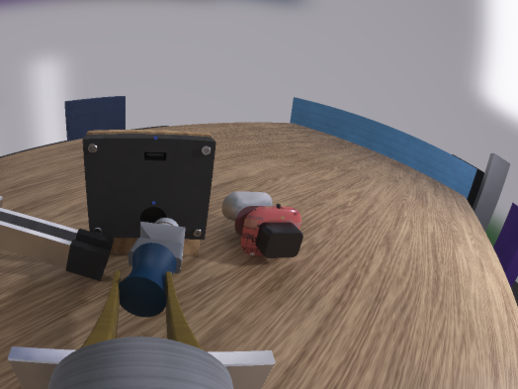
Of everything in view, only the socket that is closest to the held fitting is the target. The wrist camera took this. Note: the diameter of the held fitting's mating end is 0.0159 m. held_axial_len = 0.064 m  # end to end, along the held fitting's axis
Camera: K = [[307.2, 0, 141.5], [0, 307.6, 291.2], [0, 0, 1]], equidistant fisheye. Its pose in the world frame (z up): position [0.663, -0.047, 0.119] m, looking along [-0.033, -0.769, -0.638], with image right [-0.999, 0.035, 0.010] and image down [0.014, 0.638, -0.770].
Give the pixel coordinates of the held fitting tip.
[166, 229]

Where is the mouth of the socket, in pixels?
[153, 218]

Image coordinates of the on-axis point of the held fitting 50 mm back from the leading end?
[148, 278]

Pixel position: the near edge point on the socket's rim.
[152, 206]

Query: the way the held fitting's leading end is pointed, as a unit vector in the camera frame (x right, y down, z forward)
[0.24, -0.62, 0.75]

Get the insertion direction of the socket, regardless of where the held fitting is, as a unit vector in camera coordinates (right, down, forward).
[0.01, -0.64, 0.77]

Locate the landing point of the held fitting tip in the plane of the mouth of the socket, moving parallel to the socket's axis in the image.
[165, 222]

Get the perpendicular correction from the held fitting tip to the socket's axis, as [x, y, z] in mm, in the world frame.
[7.8, -0.4, 2.0]

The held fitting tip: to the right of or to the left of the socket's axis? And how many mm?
Right, 7.5 mm

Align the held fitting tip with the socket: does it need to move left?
Yes

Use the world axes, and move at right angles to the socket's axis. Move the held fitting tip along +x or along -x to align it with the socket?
+x

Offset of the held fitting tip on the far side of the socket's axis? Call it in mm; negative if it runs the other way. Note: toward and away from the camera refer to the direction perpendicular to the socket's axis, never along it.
2.9

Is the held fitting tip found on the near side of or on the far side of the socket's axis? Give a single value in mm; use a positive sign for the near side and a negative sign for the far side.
-2.9

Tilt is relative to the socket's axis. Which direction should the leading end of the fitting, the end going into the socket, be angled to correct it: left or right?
left

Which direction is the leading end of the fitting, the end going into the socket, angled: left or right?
right

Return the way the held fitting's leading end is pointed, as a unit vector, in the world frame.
[-0.27, -0.96, 0.00]
